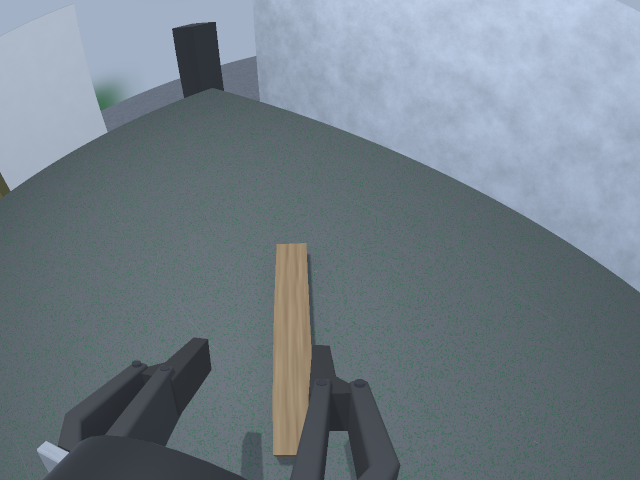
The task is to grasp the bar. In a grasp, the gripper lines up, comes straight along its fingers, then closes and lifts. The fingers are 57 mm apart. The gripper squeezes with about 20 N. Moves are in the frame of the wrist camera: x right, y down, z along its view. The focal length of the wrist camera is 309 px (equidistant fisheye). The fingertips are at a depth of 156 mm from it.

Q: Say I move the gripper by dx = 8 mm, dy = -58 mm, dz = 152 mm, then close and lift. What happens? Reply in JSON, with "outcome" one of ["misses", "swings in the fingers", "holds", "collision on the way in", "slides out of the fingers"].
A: {"outcome": "holds"}

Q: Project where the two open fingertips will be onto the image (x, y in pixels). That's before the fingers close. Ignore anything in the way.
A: (266, 245) and (323, 246)

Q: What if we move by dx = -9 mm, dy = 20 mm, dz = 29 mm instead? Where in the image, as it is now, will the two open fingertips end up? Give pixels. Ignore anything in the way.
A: (213, 366) and (298, 372)

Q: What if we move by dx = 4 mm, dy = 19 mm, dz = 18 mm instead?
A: (228, 373) and (320, 379)

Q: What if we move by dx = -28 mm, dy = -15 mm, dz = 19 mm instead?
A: (177, 317) and (264, 324)
